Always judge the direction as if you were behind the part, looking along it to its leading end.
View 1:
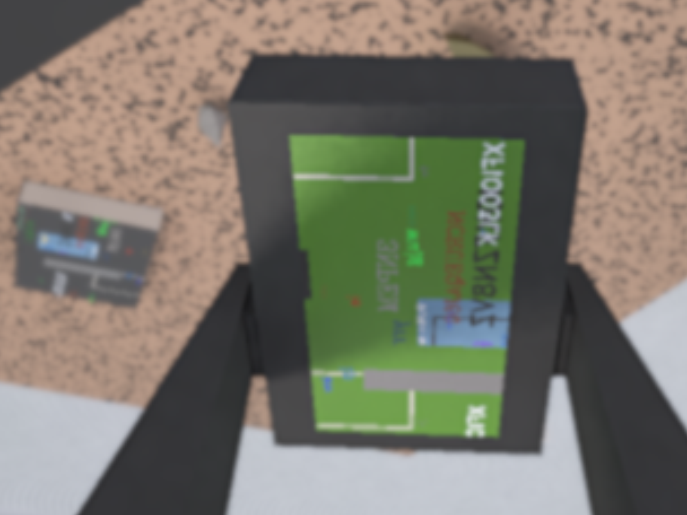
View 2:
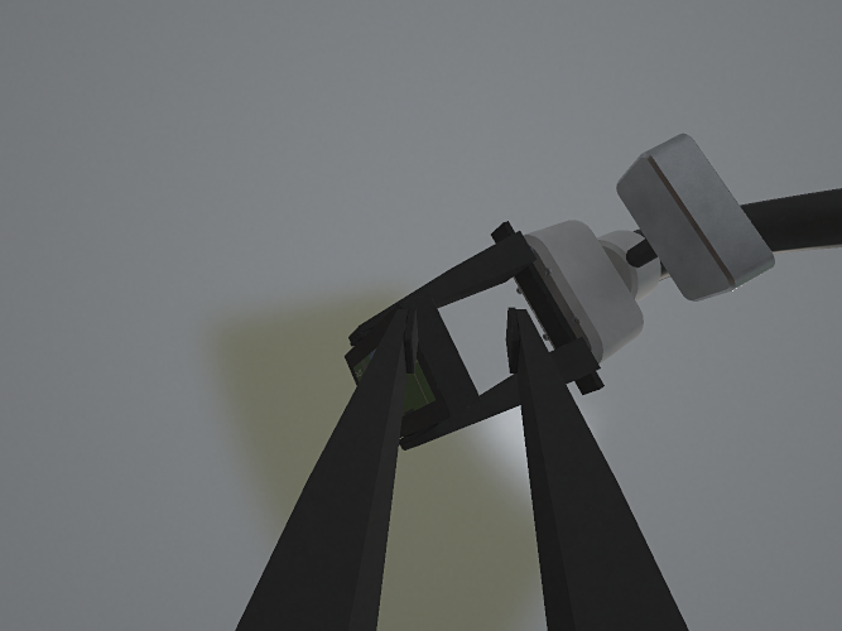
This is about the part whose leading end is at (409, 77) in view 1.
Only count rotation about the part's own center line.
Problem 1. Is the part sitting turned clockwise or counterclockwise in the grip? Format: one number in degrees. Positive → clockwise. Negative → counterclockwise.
-2.5

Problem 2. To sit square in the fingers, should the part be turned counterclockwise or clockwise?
clockwise
